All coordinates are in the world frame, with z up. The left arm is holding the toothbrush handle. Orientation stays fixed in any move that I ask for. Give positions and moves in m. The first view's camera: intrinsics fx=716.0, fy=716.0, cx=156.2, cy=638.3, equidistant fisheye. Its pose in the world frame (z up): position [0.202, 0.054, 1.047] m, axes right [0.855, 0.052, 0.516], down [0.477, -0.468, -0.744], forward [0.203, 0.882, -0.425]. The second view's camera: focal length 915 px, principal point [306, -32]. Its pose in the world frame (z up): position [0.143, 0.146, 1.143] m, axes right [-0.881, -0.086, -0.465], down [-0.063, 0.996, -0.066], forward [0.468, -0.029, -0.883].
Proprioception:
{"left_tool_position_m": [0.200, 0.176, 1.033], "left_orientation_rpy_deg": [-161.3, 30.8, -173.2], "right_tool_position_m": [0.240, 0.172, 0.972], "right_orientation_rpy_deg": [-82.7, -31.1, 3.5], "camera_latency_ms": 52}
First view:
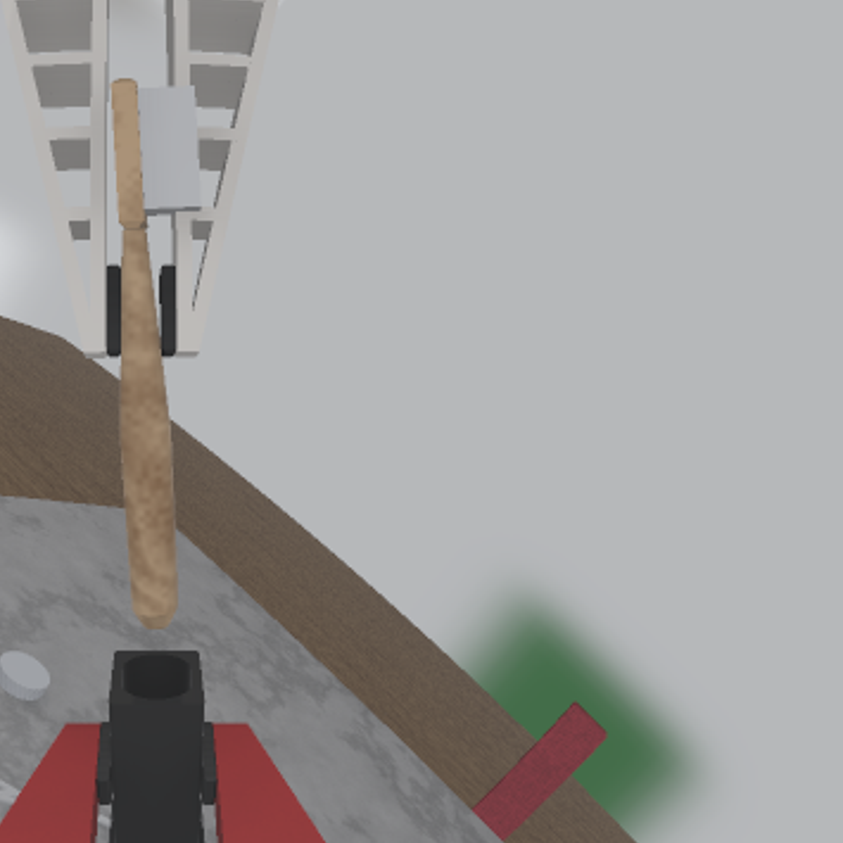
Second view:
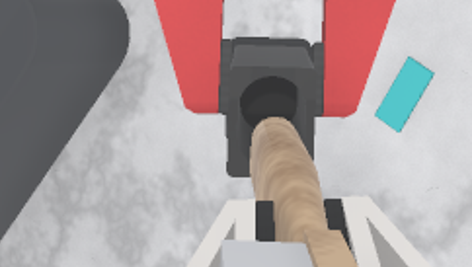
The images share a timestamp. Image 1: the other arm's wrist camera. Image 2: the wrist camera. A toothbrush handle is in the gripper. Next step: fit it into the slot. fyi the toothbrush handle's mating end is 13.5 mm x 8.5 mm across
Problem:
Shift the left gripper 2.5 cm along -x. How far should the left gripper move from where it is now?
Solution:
[-0.025, 0.000, 0.000]
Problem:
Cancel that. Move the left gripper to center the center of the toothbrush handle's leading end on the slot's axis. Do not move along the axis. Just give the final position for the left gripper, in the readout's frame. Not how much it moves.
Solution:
[0.200, 0.173, 1.033]
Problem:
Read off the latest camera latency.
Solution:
52 ms
